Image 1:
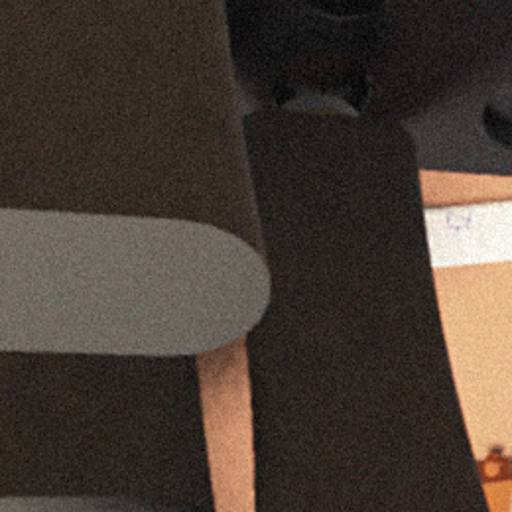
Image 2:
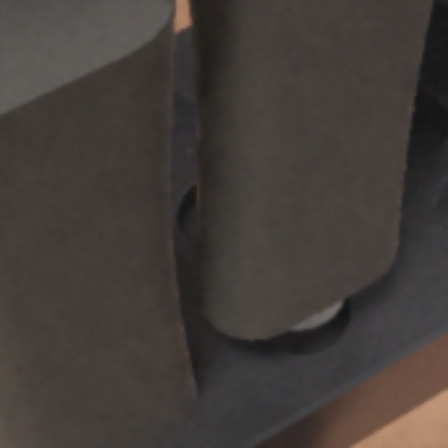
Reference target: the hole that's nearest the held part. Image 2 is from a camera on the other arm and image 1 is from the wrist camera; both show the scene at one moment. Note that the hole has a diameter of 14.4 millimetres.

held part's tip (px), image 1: (314, 131)
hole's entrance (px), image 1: (321, 93)
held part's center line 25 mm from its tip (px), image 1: (333, 259)
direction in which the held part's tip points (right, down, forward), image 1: [-0.12, -0.85, 0.51]
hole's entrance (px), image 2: (299, 308)
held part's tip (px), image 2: (294, 288)
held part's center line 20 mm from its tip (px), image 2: (301, 196)
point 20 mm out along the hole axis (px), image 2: (309, 228)
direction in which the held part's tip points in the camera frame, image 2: [0.02, 0.45, 0.89]
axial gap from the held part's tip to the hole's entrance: 7.8 mm
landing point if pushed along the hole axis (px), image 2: (291, 317)
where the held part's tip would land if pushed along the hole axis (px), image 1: (309, 94)
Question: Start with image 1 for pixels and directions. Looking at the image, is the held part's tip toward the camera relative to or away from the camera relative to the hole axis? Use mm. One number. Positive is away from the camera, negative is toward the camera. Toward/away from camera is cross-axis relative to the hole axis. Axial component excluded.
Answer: 0.0
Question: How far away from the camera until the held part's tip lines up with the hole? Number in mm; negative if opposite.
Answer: 0.0
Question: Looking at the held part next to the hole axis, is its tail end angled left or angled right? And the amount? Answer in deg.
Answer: 1° right
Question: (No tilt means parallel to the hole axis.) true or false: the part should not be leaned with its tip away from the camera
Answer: true
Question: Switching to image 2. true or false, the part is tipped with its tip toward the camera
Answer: true
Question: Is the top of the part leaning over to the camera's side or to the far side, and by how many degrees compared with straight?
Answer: To the far side, 2 degrees.
